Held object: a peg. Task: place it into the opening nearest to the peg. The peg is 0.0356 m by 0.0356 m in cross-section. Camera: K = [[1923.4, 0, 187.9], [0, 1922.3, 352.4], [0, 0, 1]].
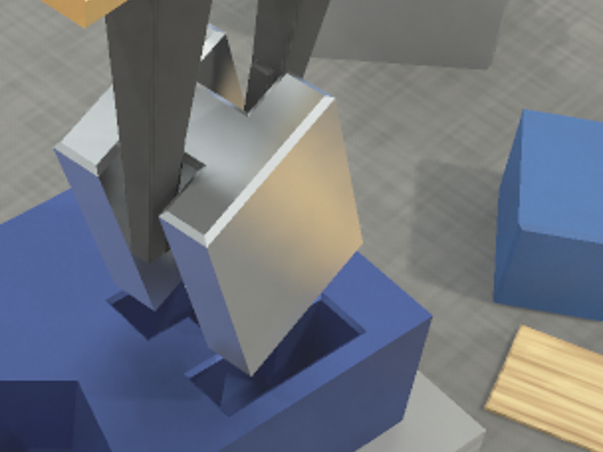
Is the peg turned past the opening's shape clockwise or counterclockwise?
counterclockwise
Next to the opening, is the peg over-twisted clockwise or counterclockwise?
counterclockwise
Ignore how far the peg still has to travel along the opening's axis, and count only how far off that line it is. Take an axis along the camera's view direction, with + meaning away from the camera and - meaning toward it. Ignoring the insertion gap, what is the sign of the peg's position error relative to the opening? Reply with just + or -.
-
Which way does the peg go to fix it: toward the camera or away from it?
Away from the camera, 1 mm.
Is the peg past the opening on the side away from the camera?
No
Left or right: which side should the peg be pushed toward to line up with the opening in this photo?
right
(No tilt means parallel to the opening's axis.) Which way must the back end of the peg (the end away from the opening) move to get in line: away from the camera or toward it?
Away from the camera
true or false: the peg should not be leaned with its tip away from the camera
true
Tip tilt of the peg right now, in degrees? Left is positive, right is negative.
-13°
